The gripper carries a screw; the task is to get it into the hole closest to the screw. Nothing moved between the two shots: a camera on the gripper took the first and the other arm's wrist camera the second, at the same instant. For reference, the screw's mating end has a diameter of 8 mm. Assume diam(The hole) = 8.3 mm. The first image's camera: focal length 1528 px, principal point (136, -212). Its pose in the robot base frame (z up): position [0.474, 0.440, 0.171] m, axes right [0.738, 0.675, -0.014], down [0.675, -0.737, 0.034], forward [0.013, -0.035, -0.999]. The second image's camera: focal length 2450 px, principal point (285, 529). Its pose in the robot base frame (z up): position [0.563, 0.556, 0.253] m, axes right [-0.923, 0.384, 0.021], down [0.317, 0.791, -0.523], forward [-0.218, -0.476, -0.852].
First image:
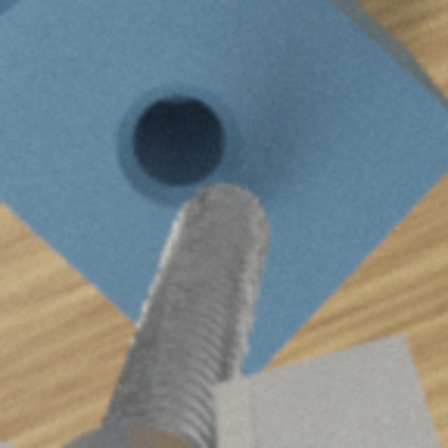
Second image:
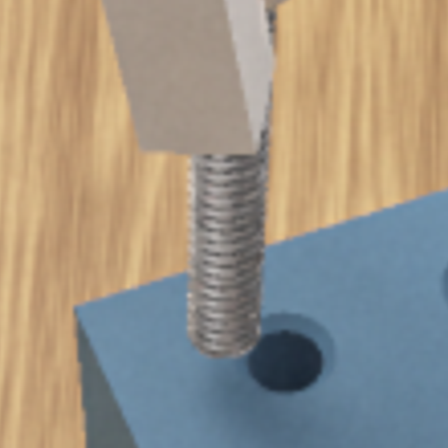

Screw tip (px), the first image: (224, 225)
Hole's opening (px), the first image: (179, 145)
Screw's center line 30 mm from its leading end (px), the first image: (177, 389)
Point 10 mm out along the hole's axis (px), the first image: (180, 178)
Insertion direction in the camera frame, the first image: [0.01, -0.03, 1.00]
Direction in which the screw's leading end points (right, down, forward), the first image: [0.16, -0.08, 0.98]
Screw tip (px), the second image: (223, 334)
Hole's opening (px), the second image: (285, 354)
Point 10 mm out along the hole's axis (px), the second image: (287, 298)
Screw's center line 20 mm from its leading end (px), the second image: (228, 192)
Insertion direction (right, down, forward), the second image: [-0.02, 0.52, 0.85]
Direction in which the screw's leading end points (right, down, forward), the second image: [-0.04, 0.65, 0.76]
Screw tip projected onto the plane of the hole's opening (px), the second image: (223, 361)
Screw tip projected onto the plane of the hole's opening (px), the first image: (222, 207)
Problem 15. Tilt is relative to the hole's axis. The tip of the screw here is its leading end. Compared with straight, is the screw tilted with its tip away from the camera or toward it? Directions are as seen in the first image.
It's tilted with its tip toward the camera.
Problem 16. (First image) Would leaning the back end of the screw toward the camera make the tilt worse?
No
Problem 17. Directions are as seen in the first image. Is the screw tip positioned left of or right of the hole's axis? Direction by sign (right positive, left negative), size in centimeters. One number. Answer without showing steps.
0.3
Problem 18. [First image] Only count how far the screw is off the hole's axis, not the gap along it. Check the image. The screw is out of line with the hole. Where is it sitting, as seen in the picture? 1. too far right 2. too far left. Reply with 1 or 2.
1
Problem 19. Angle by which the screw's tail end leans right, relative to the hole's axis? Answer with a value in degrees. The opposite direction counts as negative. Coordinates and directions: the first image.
-9
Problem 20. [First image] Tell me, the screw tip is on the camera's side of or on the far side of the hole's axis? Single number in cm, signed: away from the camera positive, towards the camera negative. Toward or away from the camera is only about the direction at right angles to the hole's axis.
0.6
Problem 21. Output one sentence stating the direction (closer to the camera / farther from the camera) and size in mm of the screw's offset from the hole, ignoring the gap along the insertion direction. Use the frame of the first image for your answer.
The screw is 6 mm farther from the camera.
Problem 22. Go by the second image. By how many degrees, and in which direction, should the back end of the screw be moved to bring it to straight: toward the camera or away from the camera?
9°, toward the camera
